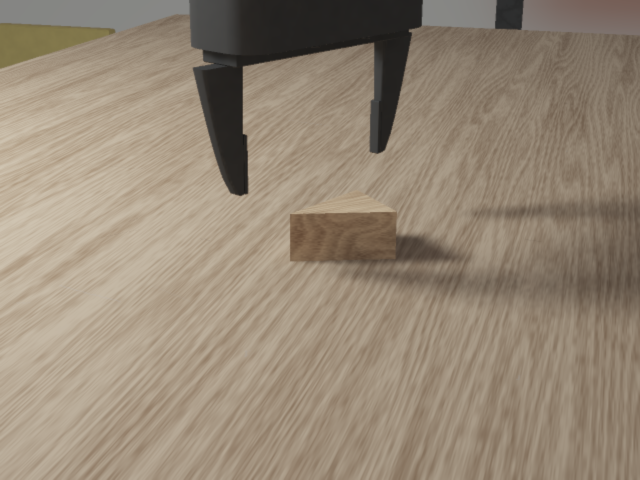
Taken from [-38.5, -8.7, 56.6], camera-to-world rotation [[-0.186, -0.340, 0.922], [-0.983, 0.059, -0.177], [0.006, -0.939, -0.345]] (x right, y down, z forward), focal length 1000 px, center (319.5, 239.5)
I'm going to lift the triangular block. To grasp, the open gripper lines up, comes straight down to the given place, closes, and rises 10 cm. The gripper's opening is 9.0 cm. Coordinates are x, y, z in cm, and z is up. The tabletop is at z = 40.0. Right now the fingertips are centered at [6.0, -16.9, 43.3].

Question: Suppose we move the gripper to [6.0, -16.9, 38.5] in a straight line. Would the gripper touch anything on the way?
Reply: Yes
